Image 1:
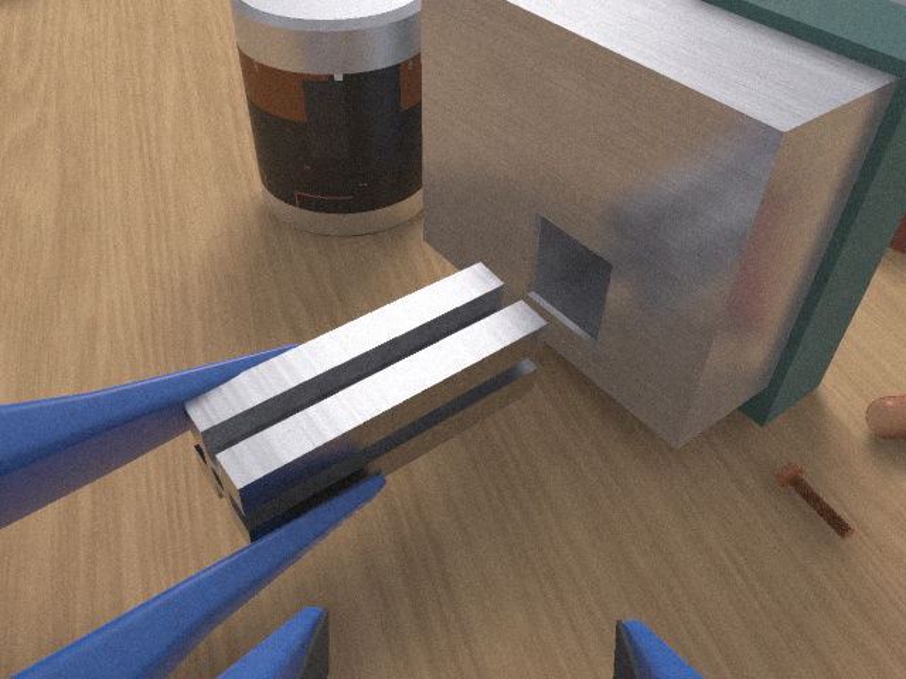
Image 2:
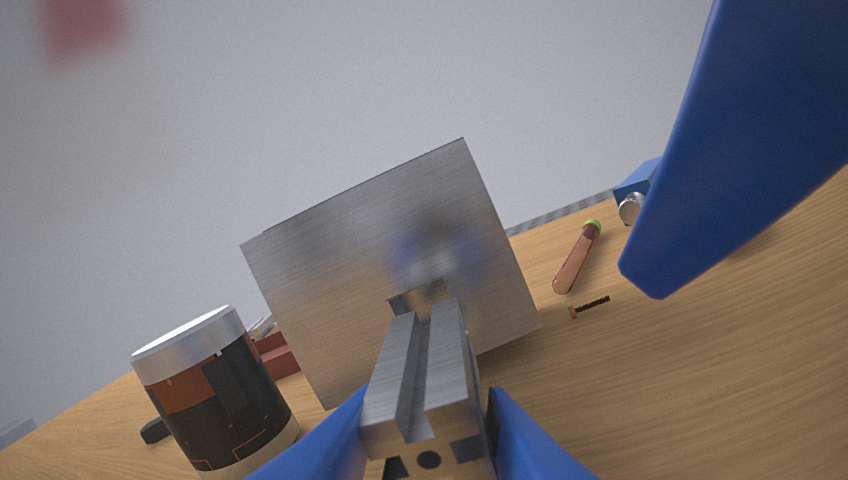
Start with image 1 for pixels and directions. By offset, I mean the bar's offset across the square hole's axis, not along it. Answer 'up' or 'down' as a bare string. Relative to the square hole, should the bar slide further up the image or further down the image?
up
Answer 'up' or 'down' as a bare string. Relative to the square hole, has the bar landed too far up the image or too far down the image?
down
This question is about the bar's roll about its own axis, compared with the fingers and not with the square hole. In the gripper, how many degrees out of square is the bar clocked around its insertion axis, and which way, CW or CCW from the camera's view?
21° CCW
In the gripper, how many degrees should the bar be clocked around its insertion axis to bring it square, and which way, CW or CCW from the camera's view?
21° CW
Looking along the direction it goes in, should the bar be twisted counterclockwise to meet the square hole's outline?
Yes.
